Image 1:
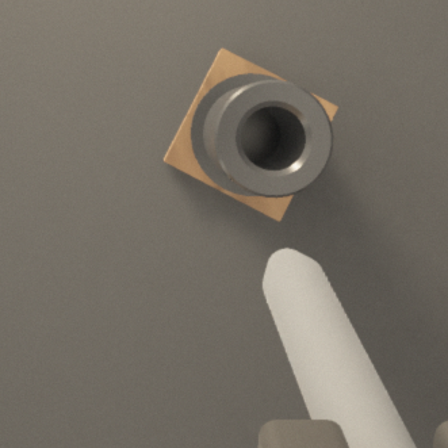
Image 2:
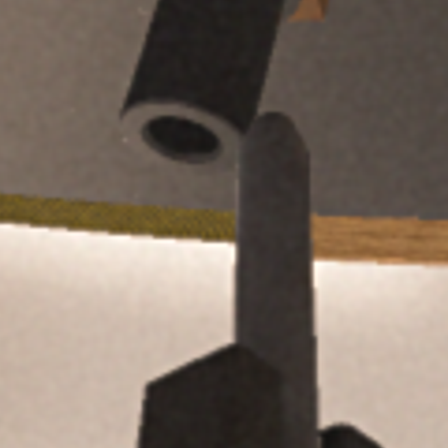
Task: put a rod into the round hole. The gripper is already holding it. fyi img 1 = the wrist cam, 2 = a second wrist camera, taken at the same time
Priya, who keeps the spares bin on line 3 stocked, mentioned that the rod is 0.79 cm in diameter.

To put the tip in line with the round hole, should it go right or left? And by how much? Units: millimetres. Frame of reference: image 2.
Left, 9.8 mm

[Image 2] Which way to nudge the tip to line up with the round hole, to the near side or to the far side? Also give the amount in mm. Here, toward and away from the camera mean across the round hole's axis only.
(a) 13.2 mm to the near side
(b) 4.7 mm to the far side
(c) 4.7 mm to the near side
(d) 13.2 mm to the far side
d

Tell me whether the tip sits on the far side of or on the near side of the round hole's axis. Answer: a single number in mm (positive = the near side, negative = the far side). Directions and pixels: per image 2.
13.2

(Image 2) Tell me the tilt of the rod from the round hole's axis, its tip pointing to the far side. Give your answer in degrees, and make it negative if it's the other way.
17

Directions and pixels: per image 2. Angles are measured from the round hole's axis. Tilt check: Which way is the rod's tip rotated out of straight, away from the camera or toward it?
The tip is rotated 17° away from the camera.

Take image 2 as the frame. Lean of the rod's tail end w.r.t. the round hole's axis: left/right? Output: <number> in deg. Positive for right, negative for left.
9

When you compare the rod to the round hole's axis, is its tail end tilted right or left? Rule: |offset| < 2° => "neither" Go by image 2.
Right
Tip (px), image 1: [286, 265]
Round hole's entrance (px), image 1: [273, 138]
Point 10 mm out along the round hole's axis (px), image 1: [285, 140]
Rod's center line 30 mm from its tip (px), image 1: [351, 410]
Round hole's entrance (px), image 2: [181, 140]
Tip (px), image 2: [272, 127]
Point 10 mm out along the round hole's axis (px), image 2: [161, 209]
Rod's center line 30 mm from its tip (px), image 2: [274, 334]
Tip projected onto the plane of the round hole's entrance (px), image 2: [278, 103]
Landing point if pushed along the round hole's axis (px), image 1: [282, 261]
